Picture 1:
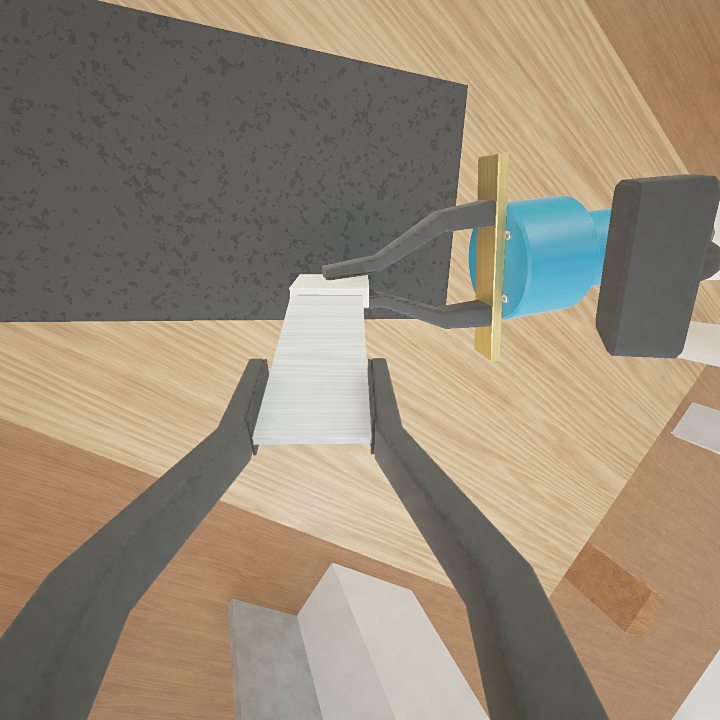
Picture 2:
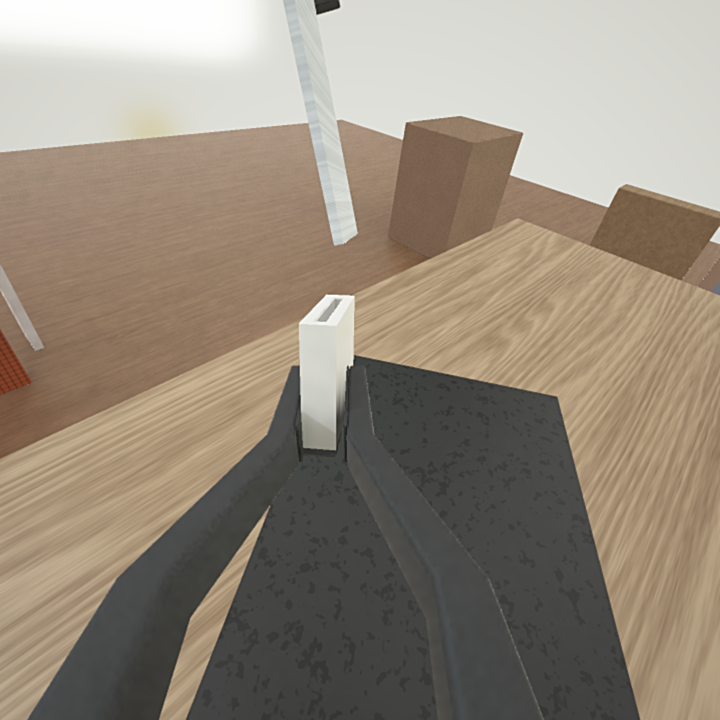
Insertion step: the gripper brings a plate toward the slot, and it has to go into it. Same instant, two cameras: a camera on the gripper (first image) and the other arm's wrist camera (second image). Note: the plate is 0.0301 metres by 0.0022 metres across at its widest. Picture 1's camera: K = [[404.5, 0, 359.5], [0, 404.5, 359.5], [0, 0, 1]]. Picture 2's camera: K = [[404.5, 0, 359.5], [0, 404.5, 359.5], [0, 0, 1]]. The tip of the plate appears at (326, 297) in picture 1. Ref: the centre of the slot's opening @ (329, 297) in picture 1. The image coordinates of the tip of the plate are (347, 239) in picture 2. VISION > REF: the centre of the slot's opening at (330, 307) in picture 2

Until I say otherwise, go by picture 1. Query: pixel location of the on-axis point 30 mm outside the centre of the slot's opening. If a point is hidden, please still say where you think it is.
(324, 315)
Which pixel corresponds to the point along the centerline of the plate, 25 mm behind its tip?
(323, 327)
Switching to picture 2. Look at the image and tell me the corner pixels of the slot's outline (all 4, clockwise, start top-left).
(334, 297), (343, 297), (325, 321), (314, 321)
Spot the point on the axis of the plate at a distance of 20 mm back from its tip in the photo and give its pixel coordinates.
(331, 156)
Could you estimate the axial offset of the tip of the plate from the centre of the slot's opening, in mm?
18.5
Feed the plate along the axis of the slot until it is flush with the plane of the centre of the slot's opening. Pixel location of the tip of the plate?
(346, 308)
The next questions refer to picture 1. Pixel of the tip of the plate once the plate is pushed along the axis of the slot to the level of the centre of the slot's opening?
(329, 288)
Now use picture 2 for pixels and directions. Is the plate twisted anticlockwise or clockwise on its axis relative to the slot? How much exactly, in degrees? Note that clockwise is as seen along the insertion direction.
0 degrees
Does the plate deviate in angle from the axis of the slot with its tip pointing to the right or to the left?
right
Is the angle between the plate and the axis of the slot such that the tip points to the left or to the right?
right
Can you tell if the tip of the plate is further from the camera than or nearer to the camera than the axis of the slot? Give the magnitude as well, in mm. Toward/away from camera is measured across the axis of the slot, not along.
0.9 mm nearer
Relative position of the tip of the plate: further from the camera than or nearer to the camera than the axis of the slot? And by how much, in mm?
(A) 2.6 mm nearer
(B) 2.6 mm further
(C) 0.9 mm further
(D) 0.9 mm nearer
D
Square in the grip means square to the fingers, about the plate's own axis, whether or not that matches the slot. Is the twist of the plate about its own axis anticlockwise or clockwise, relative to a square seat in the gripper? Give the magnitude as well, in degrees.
0 degrees
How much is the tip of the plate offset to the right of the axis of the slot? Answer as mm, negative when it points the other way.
4.4
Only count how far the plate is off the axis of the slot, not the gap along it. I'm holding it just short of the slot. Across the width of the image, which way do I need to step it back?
To the left.
